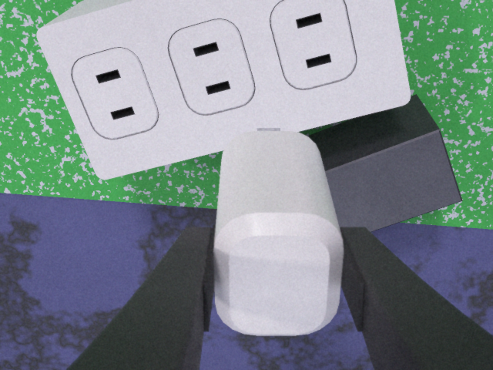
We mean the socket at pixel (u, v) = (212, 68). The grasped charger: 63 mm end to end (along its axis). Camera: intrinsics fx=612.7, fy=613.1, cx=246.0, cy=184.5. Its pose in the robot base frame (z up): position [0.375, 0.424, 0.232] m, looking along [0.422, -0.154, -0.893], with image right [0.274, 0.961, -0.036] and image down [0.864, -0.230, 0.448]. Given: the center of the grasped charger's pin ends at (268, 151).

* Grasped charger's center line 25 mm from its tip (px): (271, 193)
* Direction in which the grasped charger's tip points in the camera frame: [0.00, -0.46, 0.89]
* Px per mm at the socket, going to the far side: 3.1
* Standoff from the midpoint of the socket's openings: 30 mm
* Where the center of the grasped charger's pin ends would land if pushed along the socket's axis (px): (268, 114)

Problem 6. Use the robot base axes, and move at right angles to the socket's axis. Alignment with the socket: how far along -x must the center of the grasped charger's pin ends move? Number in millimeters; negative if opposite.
+19

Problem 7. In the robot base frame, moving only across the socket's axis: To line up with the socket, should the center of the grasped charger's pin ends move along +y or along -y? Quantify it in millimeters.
13 mm -y

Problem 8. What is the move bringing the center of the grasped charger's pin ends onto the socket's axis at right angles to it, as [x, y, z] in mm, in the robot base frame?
[-19.0, -13.2, 0.0]

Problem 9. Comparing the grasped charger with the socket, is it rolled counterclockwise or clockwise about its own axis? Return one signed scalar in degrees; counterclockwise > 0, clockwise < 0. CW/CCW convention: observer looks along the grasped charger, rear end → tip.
-16

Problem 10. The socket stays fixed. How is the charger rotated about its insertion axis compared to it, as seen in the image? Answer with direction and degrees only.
clockwise 16 degrees

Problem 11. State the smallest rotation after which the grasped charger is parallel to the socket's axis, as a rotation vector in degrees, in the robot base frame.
[2, -1, 0]

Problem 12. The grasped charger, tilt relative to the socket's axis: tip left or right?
Left

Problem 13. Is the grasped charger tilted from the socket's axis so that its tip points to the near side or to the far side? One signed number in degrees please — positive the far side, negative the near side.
0

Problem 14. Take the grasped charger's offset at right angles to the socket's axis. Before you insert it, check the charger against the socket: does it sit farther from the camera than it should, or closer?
Farther
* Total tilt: 2 deg
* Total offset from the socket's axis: 23 mm
